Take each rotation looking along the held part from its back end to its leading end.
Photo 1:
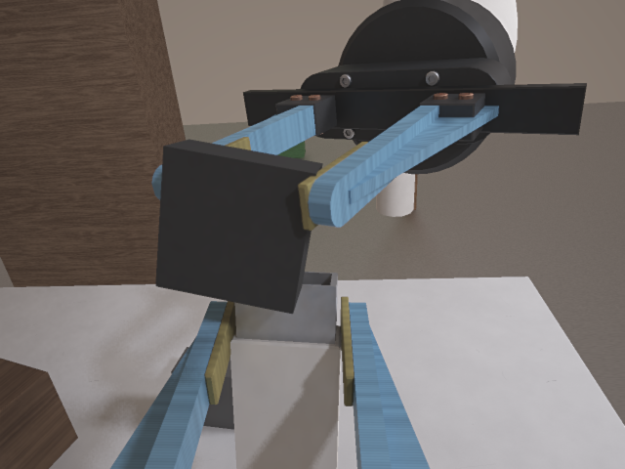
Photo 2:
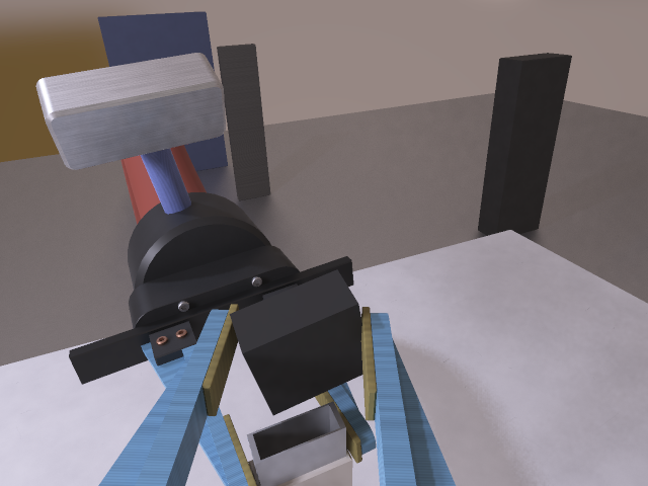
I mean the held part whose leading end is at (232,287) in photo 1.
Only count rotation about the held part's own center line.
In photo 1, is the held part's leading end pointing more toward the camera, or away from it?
Away

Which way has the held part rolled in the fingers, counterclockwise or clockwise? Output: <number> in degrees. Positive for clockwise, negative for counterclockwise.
-24
